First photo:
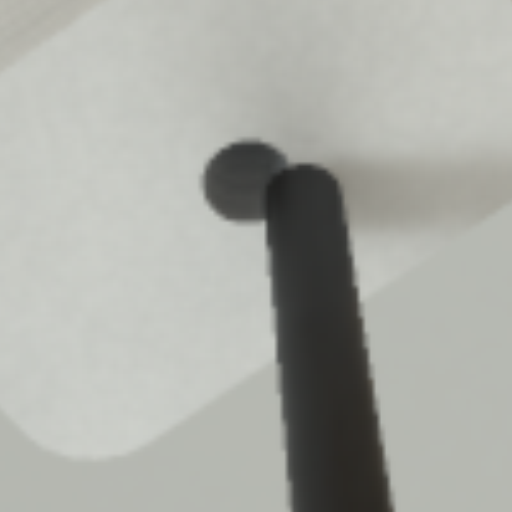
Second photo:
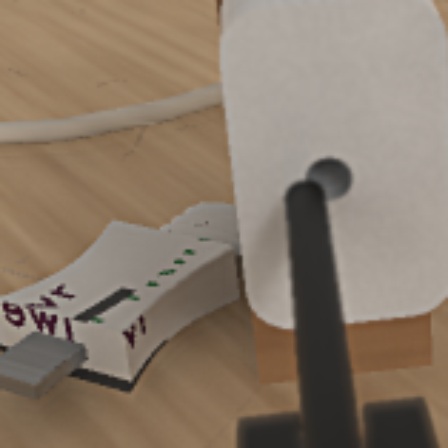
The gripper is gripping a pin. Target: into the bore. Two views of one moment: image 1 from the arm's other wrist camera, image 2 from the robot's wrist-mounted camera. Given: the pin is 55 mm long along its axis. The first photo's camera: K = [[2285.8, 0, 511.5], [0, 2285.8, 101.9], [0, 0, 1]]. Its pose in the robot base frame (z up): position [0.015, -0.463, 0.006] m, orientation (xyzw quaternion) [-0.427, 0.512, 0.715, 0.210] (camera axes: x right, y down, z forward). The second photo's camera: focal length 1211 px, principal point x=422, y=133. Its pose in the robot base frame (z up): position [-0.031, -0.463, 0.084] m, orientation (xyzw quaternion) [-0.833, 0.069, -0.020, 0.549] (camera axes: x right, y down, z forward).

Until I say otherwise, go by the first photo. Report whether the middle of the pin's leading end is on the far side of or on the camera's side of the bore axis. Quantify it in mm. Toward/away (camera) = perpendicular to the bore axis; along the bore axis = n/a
1 mm to the far side
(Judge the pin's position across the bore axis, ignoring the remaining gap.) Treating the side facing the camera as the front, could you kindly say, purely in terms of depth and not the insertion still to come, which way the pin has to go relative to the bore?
Toward the front
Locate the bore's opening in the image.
x=248, y=182
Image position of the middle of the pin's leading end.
x=303, y=199
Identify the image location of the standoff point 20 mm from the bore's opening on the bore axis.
x=262, y=373
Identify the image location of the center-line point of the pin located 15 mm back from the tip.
x=320, y=338
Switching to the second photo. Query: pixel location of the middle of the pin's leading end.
x=305, y=198
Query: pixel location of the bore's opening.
x=328, y=179
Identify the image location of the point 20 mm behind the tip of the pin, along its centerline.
x=316, y=301
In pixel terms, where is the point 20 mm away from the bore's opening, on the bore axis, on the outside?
x=344, y=279
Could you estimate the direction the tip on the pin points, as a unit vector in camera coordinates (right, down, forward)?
[-0.14, -0.39, 0.91]
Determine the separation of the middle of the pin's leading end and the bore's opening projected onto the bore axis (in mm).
0
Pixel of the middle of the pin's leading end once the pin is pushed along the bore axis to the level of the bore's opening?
x=305, y=197
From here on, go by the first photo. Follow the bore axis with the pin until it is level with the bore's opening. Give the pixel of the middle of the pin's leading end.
x=302, y=198
